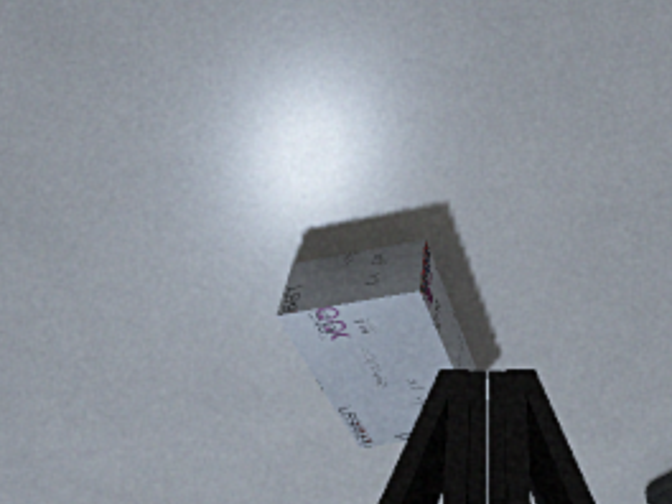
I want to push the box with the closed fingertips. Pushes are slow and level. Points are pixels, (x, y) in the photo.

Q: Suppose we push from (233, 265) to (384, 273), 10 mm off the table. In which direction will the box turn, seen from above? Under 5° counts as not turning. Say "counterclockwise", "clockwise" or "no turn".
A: clockwise
